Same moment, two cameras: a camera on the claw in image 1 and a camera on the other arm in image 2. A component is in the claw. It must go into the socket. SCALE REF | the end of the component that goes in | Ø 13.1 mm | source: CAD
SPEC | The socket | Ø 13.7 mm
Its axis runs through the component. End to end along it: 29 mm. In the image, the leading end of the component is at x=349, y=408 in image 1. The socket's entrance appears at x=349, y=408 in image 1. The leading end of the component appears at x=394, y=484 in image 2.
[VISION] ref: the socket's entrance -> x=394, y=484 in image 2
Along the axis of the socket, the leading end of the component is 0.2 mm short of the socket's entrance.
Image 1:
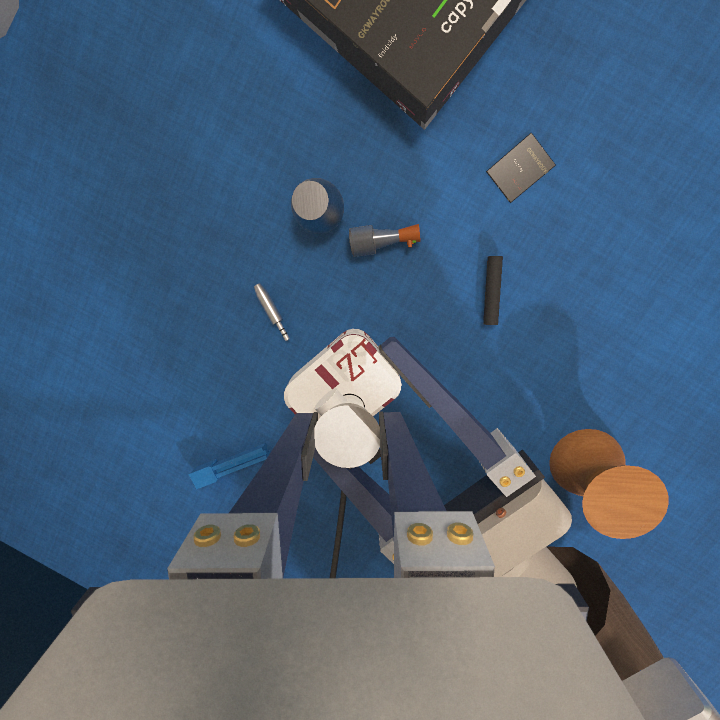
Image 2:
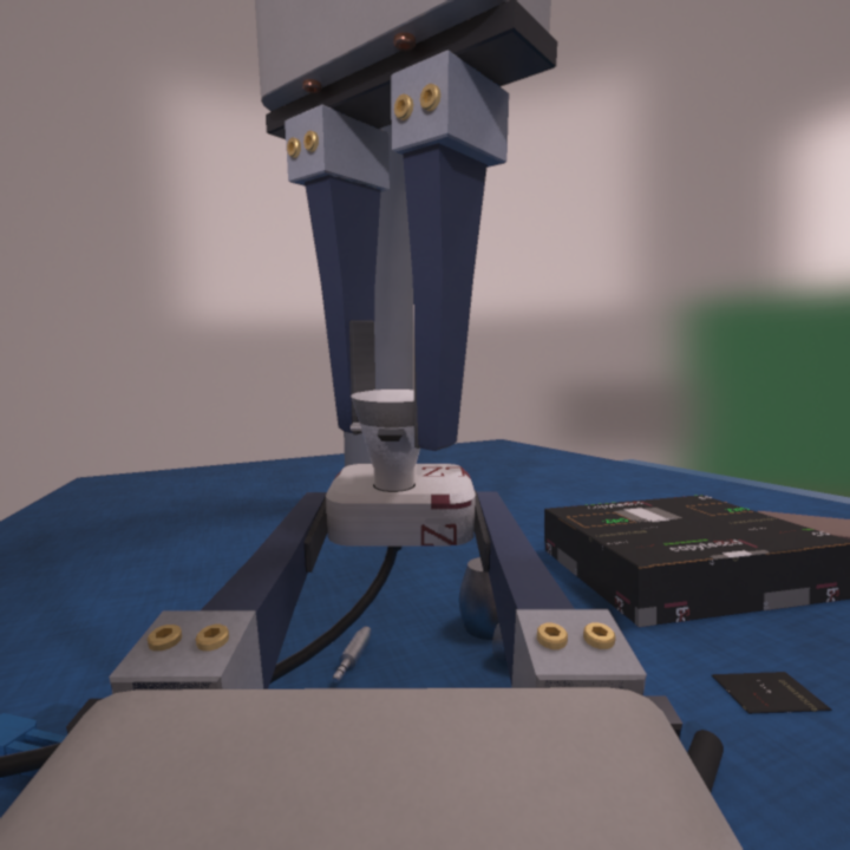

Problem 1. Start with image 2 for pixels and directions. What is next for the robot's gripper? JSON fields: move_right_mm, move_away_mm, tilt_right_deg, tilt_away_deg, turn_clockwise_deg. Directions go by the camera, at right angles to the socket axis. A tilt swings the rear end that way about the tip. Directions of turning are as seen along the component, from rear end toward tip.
{"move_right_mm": 0.0, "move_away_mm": 0.0, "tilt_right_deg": 0, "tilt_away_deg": 0, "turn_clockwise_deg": 0}
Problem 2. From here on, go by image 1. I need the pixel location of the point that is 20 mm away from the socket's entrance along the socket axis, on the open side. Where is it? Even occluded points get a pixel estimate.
x=348, y=427
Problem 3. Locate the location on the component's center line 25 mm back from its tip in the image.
x=347, y=432
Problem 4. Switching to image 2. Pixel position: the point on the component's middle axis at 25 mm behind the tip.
x=393, y=407
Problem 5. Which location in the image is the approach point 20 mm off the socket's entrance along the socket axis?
x=393, y=423
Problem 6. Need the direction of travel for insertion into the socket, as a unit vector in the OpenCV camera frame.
[0.00, 0.98, 0.21]
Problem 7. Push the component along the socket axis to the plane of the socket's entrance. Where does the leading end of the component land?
x=394, y=484
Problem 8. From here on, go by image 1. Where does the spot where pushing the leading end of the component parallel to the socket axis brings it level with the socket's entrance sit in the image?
x=349, y=408
